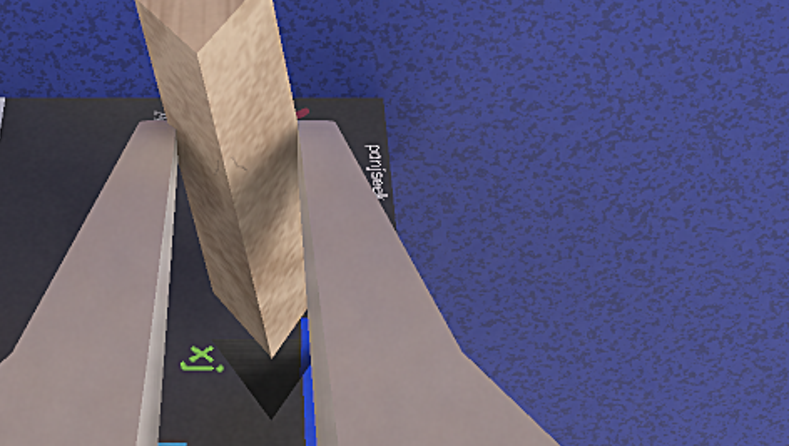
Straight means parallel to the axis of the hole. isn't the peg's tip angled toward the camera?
yes

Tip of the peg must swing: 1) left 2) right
1

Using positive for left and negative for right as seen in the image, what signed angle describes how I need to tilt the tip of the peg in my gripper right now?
11°
